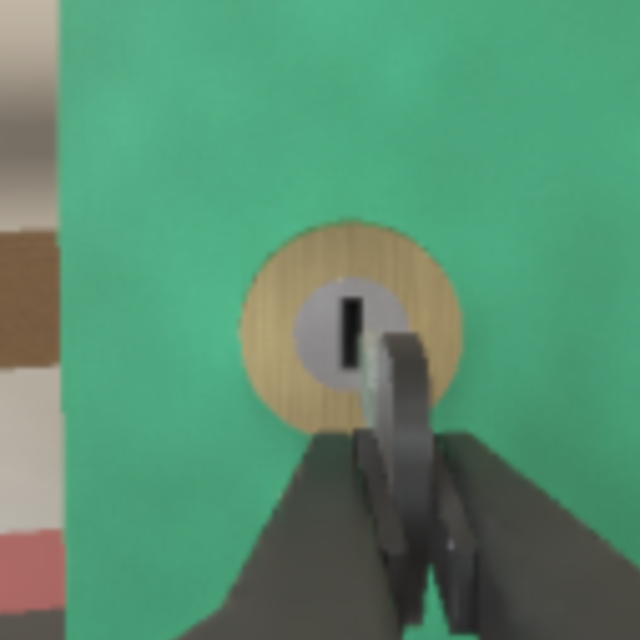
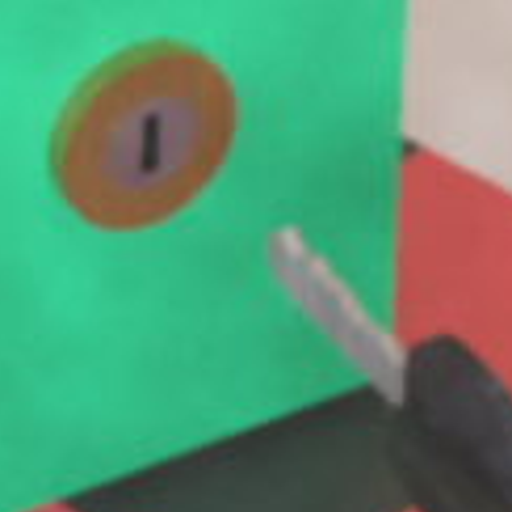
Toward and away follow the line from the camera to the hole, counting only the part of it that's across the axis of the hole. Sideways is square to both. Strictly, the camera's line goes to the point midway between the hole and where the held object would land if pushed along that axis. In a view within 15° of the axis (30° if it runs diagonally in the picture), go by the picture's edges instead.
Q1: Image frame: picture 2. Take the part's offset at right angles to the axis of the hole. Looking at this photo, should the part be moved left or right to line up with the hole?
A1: It should be moved left.

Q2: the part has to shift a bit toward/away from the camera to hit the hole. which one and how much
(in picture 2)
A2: away, 3.4 mm

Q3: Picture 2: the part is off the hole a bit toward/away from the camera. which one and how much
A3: toward, 3.4 mm

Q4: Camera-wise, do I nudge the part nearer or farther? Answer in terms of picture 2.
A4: farther
